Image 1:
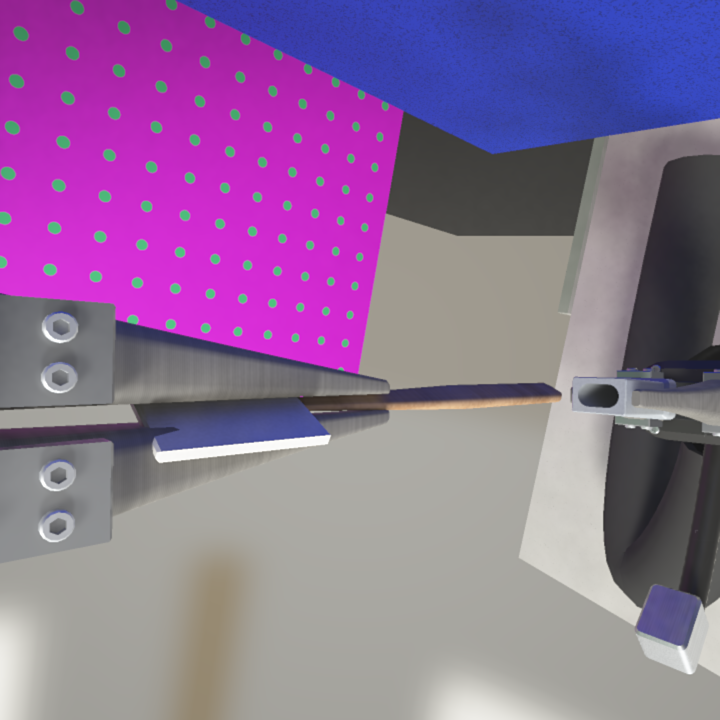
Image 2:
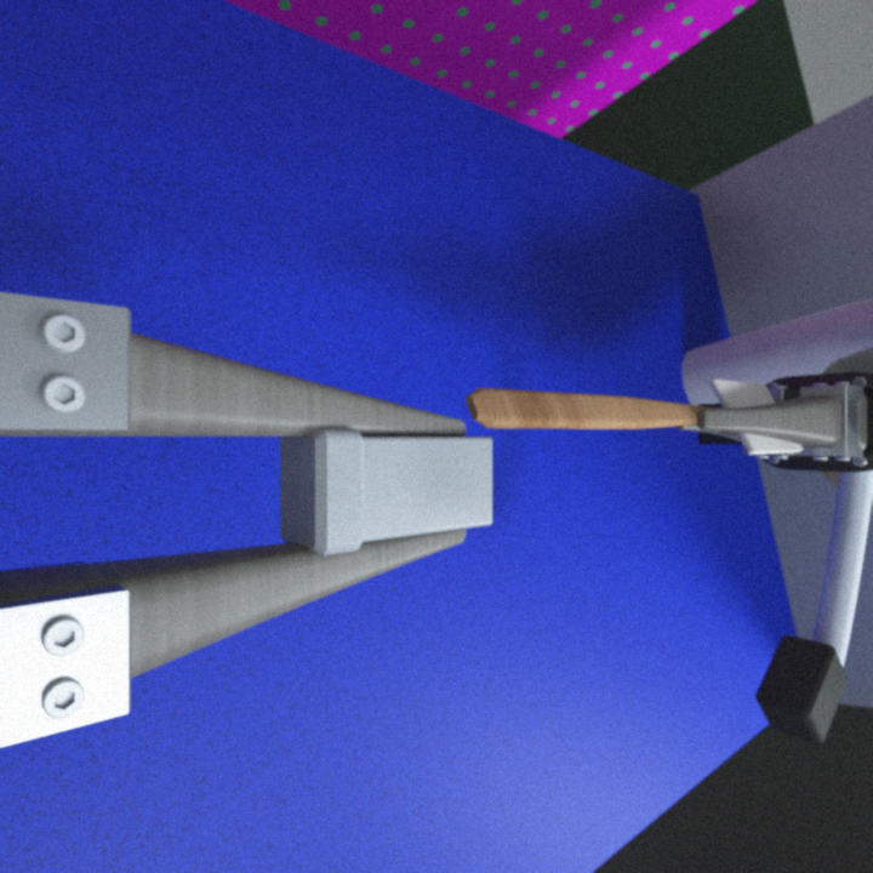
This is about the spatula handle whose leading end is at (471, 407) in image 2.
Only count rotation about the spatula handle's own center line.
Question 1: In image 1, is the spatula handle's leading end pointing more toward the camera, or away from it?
away

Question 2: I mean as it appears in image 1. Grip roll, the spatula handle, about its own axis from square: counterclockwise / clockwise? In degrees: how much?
clockwise, 29°

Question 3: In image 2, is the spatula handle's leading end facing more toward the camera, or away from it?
toward

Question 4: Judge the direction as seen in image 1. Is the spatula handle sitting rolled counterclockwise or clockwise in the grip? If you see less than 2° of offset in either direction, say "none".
clockwise
